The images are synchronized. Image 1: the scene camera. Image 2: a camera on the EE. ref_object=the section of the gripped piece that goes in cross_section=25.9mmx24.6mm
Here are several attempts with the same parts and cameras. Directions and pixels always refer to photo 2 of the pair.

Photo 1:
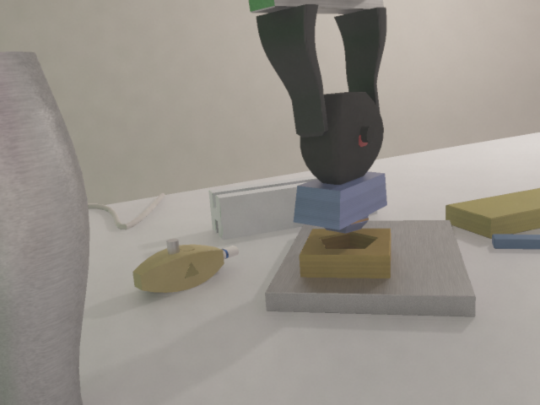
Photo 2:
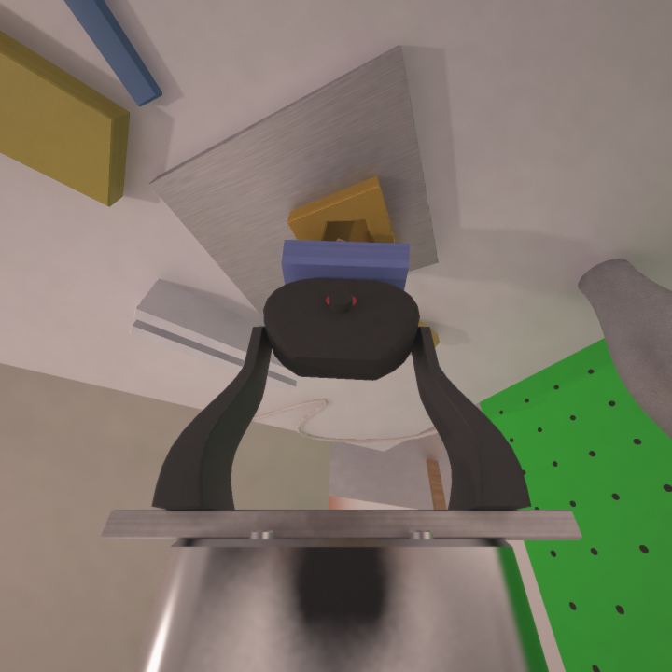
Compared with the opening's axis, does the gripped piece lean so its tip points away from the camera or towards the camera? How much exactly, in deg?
Away, 3°
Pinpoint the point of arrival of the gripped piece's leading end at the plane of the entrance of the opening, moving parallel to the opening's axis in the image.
(347, 250)

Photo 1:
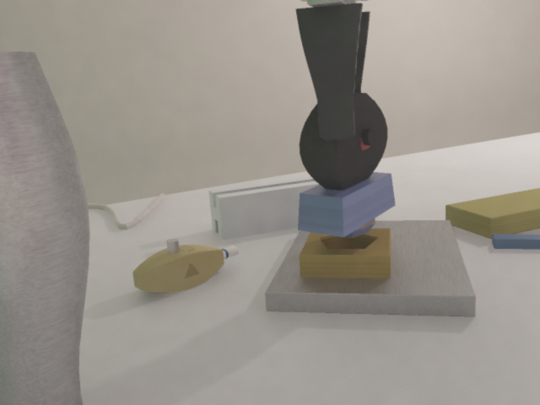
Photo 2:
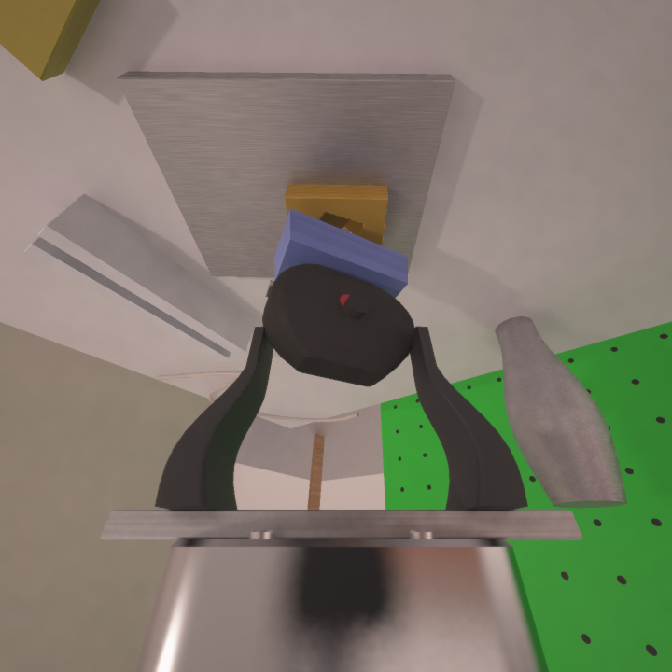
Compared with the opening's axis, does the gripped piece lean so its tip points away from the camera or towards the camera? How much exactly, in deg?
0°
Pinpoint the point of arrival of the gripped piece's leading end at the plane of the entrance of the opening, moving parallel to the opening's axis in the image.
(341, 239)
